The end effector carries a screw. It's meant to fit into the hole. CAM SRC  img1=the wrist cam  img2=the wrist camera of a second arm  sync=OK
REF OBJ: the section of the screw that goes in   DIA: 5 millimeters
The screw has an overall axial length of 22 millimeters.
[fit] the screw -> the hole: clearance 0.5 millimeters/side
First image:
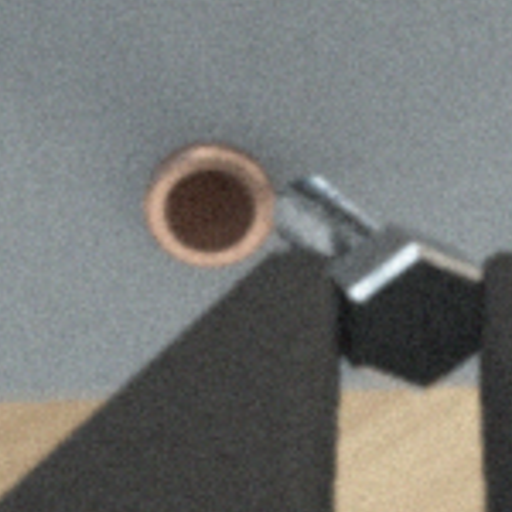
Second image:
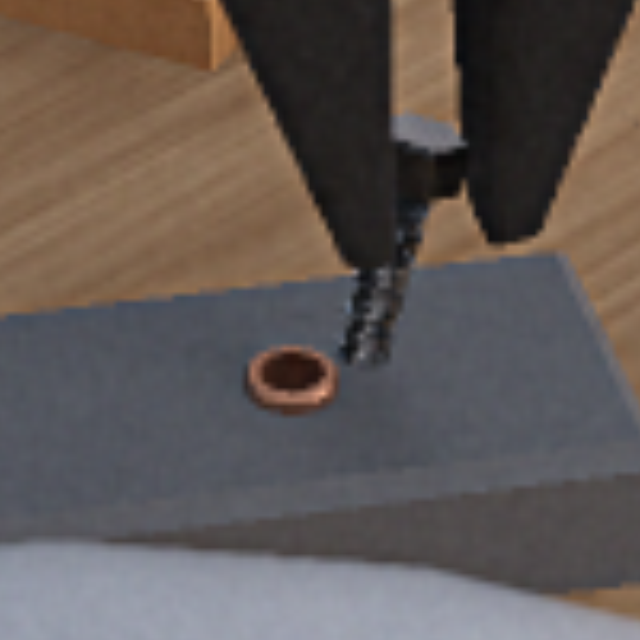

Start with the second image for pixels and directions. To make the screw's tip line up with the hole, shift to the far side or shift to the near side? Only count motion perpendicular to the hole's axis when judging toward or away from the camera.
Near side
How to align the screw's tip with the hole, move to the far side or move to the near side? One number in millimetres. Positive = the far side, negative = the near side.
-1.5
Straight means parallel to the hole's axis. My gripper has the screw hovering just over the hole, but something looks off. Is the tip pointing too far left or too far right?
Too far left.
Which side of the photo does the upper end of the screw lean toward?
The right.
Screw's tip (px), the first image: (307,212)
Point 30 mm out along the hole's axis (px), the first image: (201,450)
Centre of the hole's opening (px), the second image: (291,371)
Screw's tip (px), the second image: (360,355)
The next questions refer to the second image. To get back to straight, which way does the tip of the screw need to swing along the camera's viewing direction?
Away from the camera
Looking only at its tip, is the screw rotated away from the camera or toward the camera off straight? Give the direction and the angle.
Toward the camera, 10°
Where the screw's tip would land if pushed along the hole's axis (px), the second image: (360,362)
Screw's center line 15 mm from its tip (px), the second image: (402,205)
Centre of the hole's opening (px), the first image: (209,211)
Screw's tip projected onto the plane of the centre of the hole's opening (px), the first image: (306,207)
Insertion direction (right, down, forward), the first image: [-0.07, -0.39, 0.92]
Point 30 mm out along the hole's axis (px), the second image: (294,83)
